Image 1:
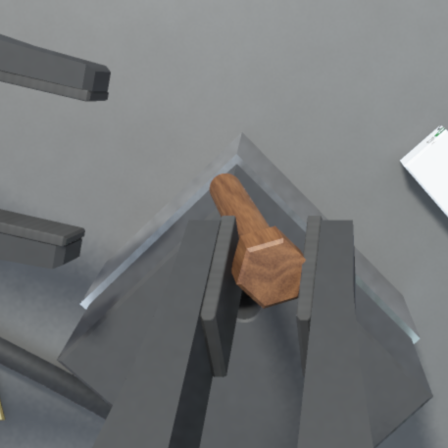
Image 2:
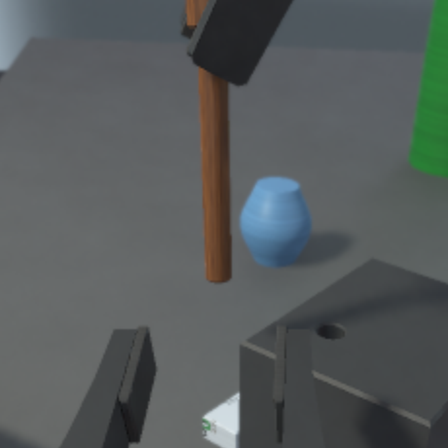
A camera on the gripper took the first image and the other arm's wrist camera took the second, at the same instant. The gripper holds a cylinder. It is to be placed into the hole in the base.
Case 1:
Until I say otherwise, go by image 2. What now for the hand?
Swing the cylinder's tail end 9 degrees closer to the camera, pivoting on its tip. Shift the cylinder 28.1 mm right and 8.2 mm farther from the camera. Then push it straight in.
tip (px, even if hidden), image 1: [225, 188]
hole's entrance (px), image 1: [244, 304]
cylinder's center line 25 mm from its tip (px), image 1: [241, 216]
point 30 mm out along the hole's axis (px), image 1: [238, 353]
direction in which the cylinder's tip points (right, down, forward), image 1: [-0.28, -0.28, 0.92]
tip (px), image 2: [218, 279]
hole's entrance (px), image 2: [330, 330]
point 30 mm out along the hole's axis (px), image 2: [341, 221]
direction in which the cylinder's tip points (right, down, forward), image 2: [-0.03, 0.90, 0.43]
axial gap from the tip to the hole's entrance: 17.1 mm
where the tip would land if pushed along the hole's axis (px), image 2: [219, 341]
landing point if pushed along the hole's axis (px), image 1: [229, 172]
